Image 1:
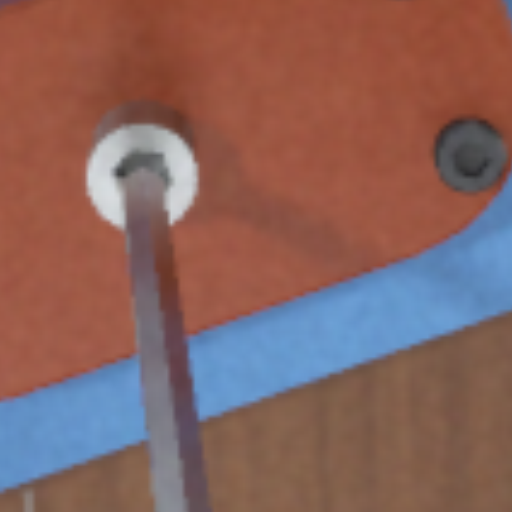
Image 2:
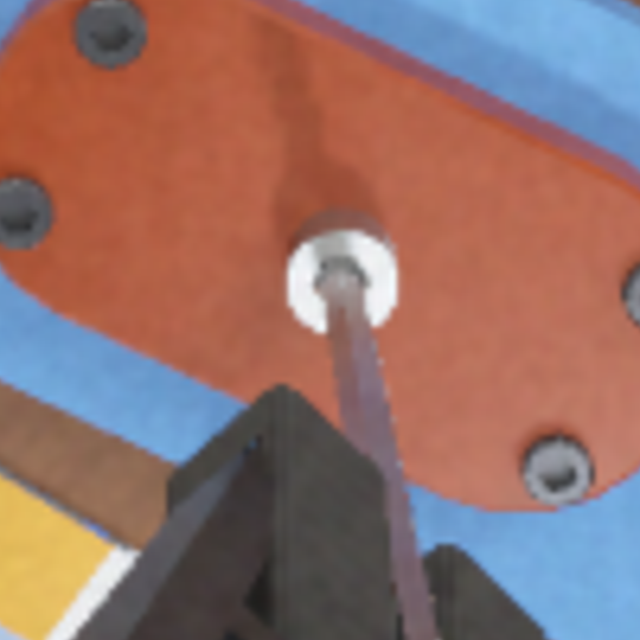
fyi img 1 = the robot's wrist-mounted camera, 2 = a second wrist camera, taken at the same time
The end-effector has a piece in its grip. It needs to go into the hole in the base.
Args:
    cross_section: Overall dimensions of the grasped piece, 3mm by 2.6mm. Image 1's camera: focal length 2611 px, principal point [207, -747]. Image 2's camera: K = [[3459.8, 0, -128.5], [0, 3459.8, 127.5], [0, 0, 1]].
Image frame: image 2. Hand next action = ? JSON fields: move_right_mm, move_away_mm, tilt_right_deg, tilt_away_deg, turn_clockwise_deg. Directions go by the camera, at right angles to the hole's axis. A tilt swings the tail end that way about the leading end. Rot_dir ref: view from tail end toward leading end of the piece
{"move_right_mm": 0.0, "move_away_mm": 0.0, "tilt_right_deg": -1, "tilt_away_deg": 7, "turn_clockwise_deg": -19}
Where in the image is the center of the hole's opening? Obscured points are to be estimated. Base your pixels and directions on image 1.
[142, 177]
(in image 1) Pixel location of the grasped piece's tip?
[141, 188]
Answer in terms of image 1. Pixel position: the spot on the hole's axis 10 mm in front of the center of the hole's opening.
[138, 240]
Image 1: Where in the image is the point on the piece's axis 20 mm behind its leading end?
[163, 357]
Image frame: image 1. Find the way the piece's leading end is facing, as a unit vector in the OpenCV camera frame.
[-0.08, -0.11, 0.99]
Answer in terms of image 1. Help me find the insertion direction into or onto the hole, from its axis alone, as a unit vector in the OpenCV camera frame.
[0.00, -0.01, 1.00]
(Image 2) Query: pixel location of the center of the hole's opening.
[342, 283]
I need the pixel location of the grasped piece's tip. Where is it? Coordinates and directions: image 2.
[343, 292]
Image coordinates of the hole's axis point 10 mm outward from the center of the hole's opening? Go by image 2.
[347, 340]
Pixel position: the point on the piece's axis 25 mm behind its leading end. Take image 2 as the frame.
[362, 396]
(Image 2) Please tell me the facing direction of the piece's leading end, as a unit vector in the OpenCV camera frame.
[0.09, -0.18, 0.98]
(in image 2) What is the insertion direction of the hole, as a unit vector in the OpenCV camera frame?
[0.10, -0.30, 0.95]
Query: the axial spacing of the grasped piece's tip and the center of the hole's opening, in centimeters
0.18
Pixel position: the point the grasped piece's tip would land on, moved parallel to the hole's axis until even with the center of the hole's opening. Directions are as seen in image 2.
[342, 282]
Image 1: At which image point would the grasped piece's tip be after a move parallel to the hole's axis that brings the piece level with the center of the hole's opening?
[142, 178]
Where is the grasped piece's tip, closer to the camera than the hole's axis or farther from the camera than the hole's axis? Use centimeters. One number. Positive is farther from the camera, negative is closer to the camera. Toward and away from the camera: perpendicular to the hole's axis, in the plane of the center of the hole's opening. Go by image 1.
0.00
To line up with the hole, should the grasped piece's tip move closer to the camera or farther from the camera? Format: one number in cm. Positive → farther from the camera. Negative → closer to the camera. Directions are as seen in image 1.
0.00
